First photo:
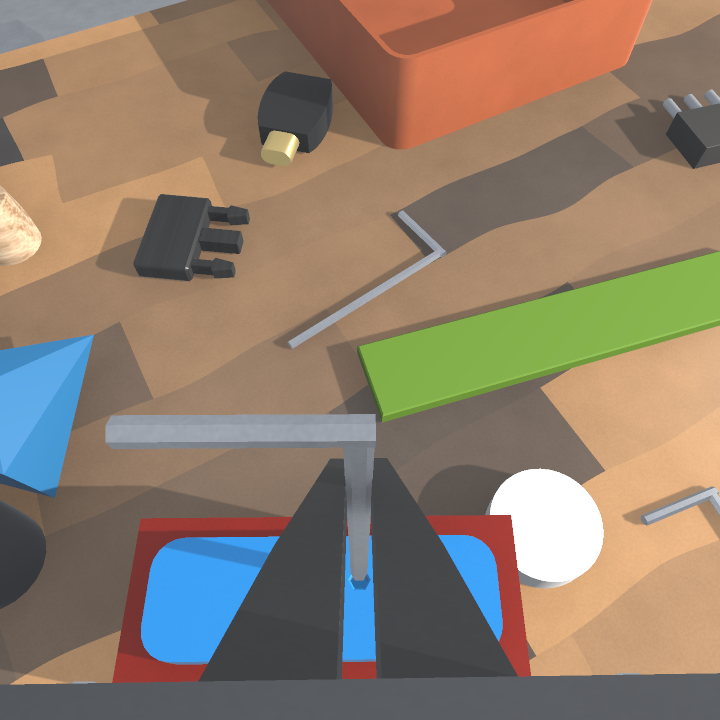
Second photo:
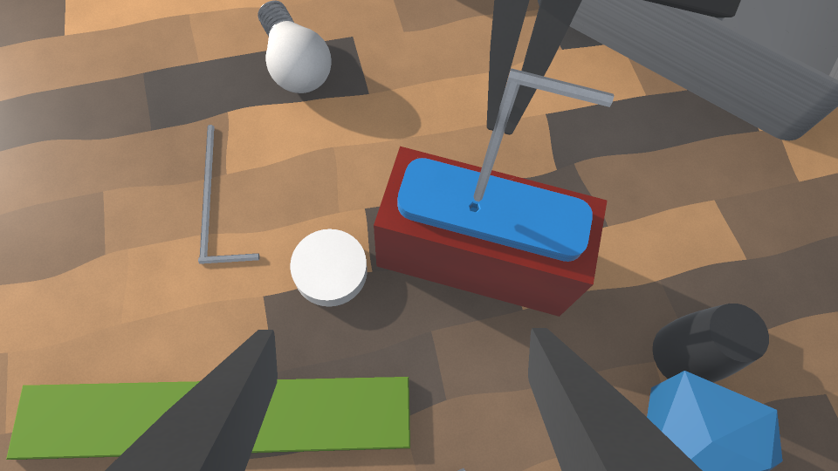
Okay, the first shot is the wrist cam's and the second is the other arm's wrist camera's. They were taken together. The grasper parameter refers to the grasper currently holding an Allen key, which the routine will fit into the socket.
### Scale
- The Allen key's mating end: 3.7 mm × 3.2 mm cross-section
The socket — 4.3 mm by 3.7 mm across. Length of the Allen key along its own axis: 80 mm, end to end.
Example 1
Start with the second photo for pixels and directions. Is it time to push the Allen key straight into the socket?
Yes. It's lined up and straight, so slide it straight in.
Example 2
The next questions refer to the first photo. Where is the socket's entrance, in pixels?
x=359, y=579
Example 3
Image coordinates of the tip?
x=359, y=573
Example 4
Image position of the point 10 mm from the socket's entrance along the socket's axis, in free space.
x=359, y=570
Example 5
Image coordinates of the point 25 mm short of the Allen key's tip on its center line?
x=358, y=545
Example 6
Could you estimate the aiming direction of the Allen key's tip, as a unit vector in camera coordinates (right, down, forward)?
[-0.02, 0.50, 0.86]
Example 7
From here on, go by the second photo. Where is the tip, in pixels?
x=477, y=197
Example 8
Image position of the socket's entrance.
x=474, y=207
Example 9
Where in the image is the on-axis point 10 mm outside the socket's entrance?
x=478, y=196
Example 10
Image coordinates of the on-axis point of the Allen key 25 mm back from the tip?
x=487, y=167
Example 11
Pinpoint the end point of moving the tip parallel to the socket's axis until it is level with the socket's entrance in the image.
x=474, y=206
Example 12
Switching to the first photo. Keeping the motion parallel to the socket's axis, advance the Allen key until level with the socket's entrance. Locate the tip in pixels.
x=359, y=580
